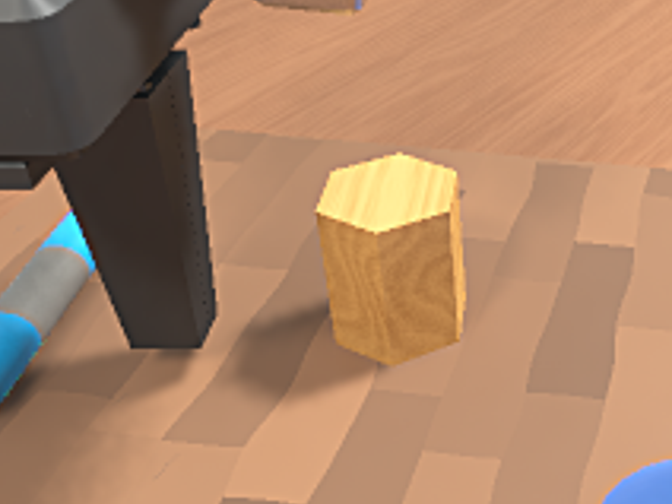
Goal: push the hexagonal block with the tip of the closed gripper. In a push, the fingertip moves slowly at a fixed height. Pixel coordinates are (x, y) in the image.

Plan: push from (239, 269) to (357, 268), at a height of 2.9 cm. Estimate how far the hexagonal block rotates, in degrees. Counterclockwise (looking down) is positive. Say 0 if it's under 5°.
22
